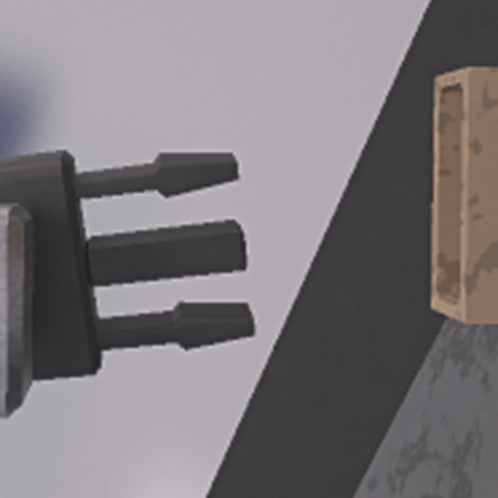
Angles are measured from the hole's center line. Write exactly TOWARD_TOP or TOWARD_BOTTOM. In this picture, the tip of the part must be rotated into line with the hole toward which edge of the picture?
TOWARD_BOTTOM

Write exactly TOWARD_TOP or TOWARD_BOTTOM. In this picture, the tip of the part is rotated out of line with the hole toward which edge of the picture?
TOWARD_TOP

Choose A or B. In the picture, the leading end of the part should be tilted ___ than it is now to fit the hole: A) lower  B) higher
A

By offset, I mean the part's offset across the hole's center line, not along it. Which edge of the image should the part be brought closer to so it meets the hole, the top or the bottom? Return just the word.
top

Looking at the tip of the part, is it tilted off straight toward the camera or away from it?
Toward

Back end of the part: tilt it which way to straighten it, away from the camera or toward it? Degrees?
Toward the camera, 2.4°

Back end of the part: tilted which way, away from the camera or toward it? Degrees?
Away from the camera, 2.4°

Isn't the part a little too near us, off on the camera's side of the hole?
No

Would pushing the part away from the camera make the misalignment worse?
Yes
